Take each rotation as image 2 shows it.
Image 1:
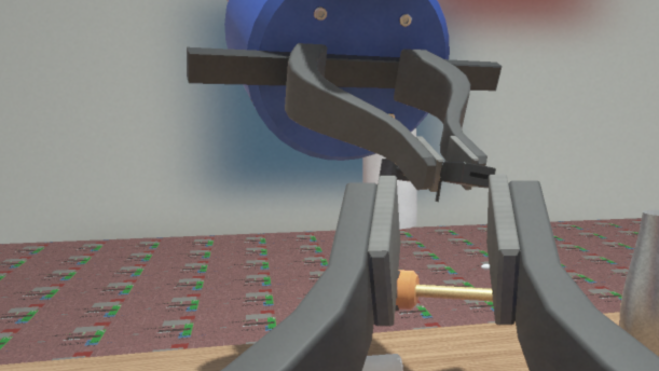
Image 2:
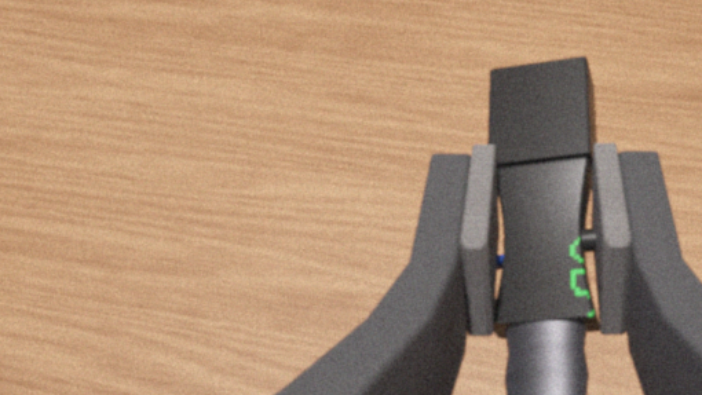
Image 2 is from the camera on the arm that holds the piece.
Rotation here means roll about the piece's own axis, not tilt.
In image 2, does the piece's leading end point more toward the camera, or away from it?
away
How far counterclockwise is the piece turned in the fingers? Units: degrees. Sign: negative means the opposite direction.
11
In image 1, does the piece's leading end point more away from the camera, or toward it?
toward
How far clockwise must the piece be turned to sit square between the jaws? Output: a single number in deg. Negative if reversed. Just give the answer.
11
